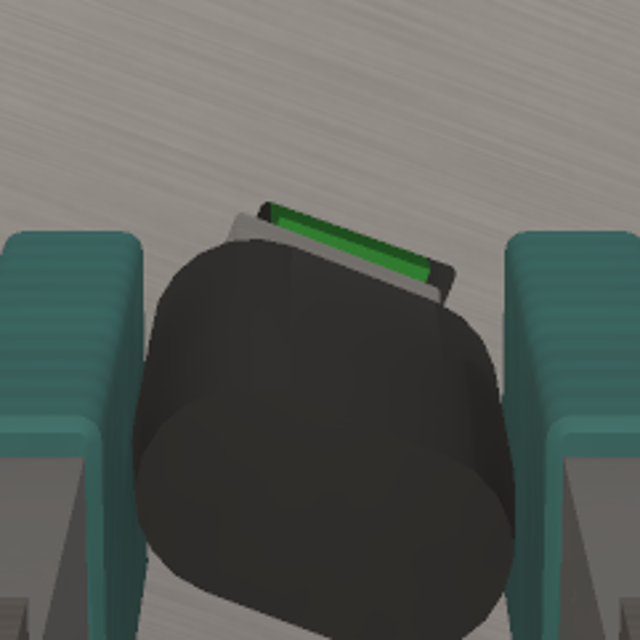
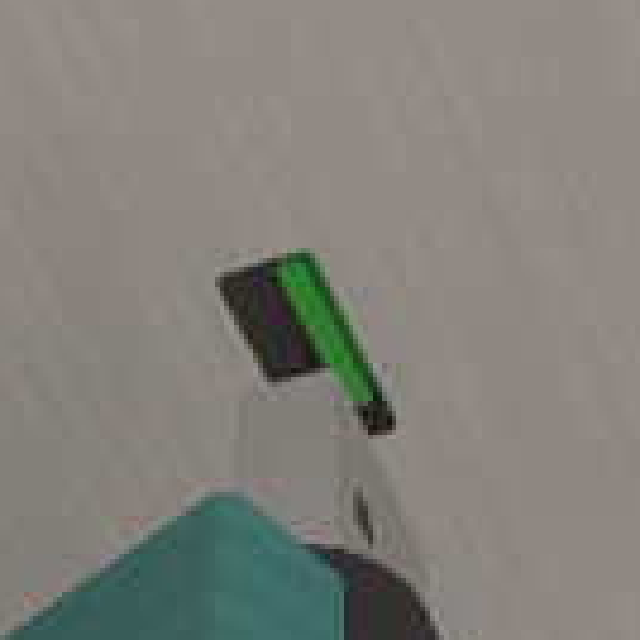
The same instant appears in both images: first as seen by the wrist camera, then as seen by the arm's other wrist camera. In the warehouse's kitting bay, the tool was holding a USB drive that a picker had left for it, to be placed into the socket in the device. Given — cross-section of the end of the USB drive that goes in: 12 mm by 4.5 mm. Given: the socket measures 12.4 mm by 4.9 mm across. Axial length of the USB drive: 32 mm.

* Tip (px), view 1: (324,284)
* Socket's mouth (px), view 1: (346,271)
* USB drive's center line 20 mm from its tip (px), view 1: (324,419)
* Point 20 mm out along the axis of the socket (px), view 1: (364,391)
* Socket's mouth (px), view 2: (308,354)
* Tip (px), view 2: (333,474)
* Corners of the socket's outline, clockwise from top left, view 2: (212,278), (309,247), (400,428), (307,456)
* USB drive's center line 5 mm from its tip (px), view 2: (333,561)
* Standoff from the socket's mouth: 11 mm
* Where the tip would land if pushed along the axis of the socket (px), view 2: (327,304)
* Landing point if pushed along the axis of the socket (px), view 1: (317,227)
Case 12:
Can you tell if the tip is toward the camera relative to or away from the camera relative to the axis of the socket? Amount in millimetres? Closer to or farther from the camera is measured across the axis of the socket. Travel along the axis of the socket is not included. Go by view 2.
3 mm toward
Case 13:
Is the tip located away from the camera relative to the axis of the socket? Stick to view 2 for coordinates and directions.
No
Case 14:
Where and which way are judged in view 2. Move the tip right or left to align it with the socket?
Left
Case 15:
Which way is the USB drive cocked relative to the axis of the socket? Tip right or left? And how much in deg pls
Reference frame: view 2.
2° right
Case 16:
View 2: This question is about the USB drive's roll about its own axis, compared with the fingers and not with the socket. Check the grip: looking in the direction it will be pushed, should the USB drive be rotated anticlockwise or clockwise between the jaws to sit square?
It should be rotated anticlockwise between the jaws.
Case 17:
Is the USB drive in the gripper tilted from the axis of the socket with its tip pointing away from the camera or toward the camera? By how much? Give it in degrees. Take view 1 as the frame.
0°
